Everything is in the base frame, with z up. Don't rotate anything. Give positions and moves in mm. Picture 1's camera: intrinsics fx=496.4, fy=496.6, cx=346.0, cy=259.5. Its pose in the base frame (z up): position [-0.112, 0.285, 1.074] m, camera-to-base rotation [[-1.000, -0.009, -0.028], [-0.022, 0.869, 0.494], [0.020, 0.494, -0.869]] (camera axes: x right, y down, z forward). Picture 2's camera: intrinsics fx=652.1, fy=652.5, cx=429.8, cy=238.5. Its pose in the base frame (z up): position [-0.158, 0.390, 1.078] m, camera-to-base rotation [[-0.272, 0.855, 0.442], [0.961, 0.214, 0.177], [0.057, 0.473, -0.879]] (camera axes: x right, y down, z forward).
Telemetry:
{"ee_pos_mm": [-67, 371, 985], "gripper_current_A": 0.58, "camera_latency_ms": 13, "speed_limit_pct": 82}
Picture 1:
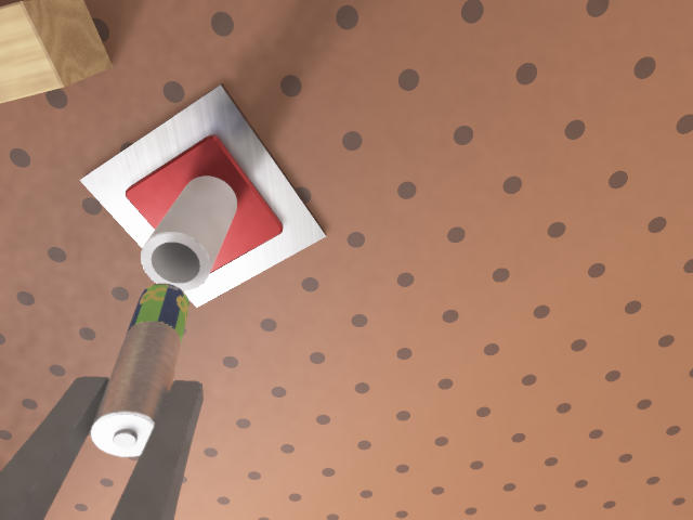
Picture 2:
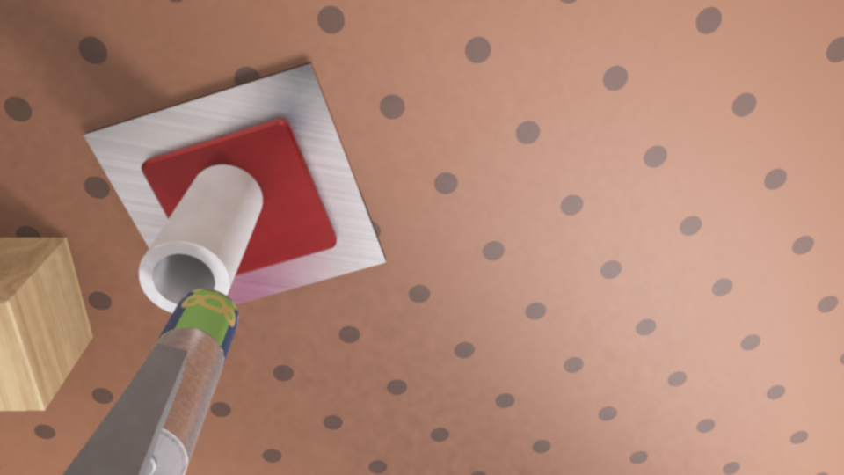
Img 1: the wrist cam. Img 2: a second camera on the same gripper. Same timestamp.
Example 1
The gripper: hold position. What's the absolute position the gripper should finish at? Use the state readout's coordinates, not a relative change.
[-67, 371, 985]
